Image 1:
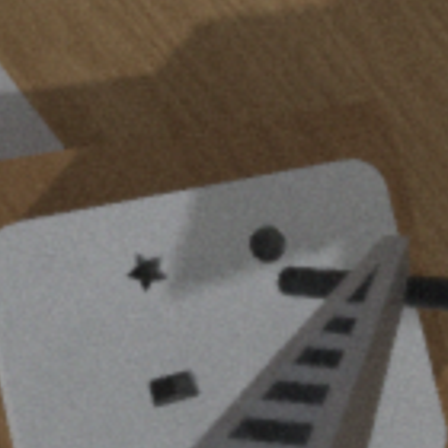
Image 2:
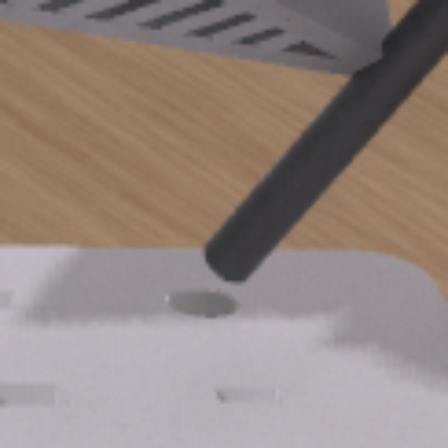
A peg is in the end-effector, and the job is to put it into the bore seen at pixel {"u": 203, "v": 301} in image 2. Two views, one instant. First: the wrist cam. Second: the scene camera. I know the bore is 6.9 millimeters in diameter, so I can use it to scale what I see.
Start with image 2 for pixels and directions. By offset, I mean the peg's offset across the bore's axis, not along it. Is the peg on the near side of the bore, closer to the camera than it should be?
Yes
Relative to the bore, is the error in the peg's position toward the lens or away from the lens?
Toward the lens
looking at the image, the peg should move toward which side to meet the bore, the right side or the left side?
the left side
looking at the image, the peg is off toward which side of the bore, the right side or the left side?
the right side
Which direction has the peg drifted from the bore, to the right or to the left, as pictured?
It has drifted to the right.
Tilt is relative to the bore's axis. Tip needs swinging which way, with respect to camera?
Toward the camera.
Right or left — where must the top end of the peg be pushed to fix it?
It must be pushed to the left.
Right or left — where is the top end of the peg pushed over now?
It is pushed over to the right.
